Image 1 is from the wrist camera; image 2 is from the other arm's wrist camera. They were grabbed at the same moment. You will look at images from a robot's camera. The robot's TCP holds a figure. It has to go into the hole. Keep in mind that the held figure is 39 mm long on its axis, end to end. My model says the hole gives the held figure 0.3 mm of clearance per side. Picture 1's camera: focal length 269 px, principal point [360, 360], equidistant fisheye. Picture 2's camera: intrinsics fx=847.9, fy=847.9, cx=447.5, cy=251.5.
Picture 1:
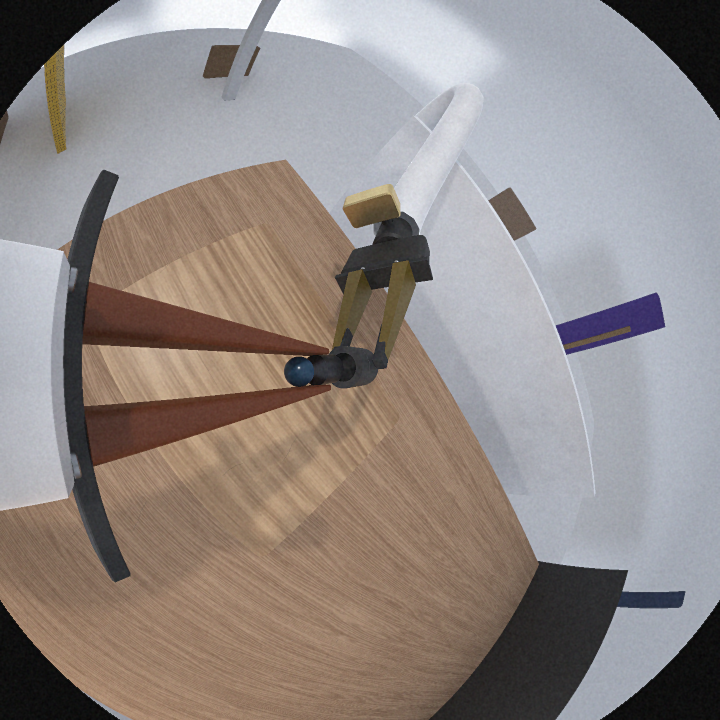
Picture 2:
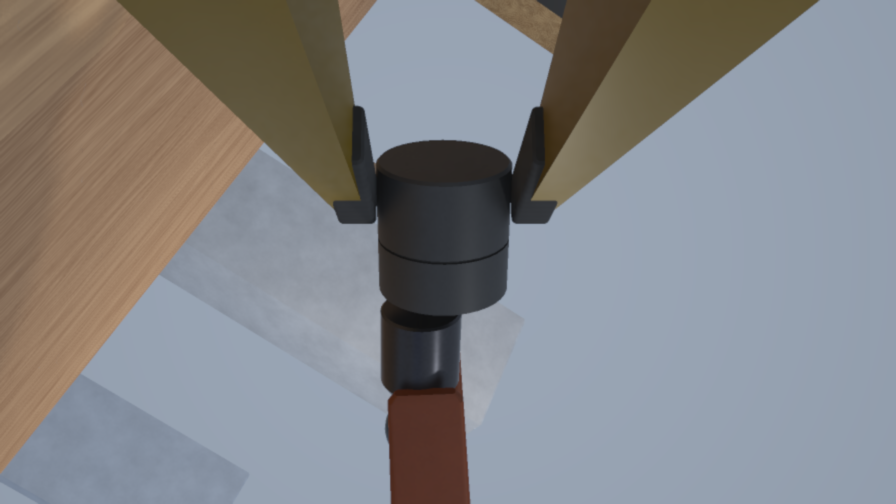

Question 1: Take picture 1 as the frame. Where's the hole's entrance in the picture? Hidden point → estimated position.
[342, 367]

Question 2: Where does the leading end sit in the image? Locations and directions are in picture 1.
[331, 368]

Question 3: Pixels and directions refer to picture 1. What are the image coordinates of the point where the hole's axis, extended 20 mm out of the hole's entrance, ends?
[325, 367]

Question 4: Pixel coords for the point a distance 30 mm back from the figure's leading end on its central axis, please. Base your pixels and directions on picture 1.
[300, 371]

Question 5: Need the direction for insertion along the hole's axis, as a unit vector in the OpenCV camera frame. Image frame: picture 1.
[0.42, 0.01, 0.91]

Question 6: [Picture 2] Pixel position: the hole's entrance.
[443, 284]

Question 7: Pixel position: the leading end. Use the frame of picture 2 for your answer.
[421, 308]

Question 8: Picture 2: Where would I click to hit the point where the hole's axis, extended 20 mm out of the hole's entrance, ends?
[442, 365]

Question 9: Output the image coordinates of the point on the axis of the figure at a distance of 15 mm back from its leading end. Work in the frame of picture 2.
[420, 367]

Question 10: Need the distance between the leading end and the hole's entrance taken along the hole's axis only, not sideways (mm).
6.0 mm

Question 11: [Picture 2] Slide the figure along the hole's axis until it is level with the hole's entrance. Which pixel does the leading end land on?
[421, 282]

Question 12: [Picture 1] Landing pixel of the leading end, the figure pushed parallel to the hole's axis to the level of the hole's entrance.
[336, 368]

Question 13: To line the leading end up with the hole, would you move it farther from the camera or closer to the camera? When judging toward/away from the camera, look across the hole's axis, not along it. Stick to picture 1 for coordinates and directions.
Closer

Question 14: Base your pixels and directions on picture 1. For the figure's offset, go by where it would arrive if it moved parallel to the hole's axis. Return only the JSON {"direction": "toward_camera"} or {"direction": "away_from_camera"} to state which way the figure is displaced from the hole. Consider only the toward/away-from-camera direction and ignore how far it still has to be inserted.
{"direction": "away_from_camera"}

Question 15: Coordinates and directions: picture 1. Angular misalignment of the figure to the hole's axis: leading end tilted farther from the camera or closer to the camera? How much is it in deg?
Closer, 1°

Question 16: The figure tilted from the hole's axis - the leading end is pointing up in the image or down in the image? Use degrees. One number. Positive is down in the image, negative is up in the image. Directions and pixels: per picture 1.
-2

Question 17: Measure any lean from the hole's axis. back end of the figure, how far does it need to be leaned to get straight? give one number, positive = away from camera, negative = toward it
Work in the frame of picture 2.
-2°

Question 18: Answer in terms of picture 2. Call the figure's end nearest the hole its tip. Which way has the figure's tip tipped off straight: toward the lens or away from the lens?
Toward the lens, by 2°.

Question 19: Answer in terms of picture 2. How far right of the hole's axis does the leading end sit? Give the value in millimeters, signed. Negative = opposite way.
-4.5

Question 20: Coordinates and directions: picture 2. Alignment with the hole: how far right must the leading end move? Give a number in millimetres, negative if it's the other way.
4.5
